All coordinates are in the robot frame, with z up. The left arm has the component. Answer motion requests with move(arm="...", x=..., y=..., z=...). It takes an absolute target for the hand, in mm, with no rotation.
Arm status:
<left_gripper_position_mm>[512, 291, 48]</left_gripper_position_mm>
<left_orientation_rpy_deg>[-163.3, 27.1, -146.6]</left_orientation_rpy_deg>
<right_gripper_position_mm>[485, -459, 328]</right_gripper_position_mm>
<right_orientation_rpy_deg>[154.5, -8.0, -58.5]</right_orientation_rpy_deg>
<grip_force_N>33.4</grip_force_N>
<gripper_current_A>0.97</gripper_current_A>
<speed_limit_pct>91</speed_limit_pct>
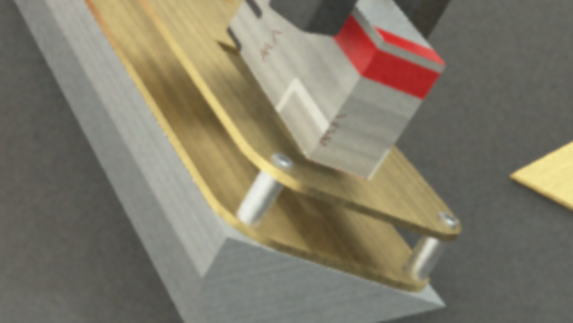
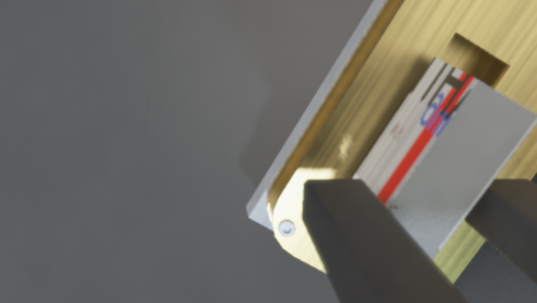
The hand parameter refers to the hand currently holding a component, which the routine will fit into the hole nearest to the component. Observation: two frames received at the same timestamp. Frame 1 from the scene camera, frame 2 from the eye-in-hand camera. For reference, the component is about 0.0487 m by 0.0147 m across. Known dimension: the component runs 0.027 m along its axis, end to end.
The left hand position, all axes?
[512, 291, 48]
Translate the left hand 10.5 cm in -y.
move(arm="left", x=512, y=186, z=48)
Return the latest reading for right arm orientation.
[154.5, -8.0, -58.5]
